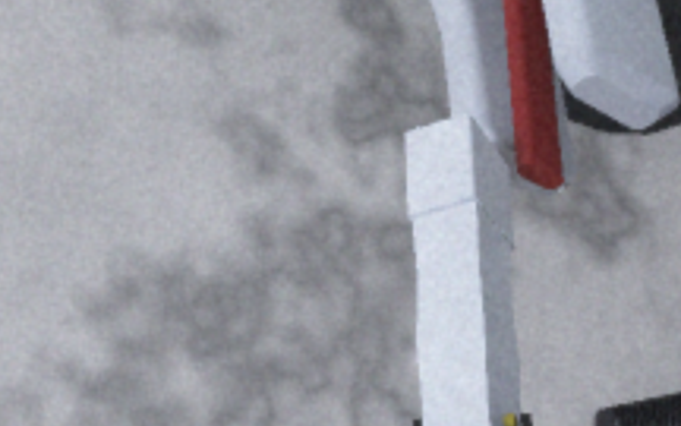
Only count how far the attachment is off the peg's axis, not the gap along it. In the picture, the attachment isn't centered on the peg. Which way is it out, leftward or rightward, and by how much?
Leftward, 8 mm

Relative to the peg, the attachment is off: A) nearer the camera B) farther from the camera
A

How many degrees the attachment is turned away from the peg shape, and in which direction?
24° clockwise

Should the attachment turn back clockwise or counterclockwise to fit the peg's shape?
counterclockwise

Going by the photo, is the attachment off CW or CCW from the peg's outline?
It's off 24° CW.
